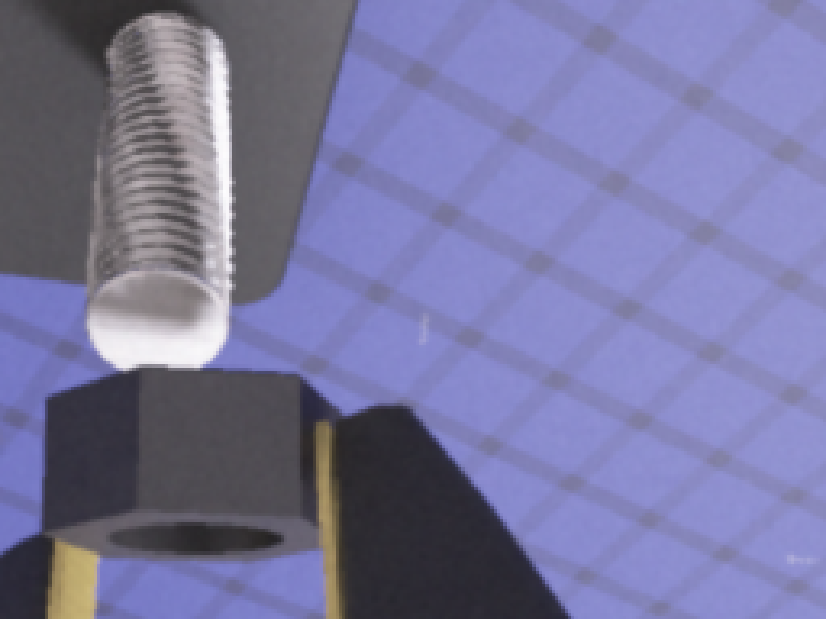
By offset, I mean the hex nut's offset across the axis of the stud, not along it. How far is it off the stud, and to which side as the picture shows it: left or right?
3.2 mm to the right
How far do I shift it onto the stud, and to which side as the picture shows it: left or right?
3.2 mm to the left
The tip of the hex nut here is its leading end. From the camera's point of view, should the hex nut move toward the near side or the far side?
Toward the far side.
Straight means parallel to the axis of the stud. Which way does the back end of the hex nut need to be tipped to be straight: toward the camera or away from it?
The back end needs to be tipped toward the camera.
